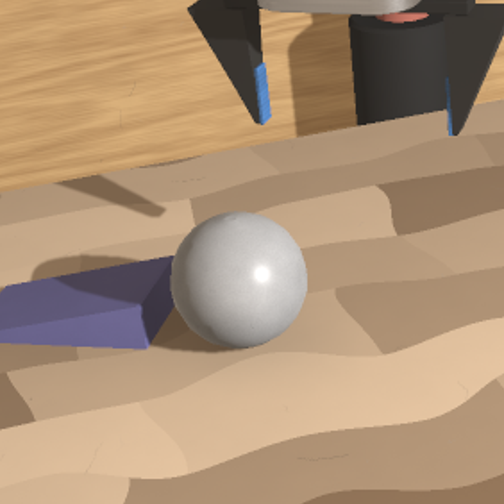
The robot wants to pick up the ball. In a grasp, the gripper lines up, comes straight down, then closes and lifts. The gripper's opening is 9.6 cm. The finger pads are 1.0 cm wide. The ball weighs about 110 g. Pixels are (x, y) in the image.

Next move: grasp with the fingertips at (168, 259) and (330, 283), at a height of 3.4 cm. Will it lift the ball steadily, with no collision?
Yes
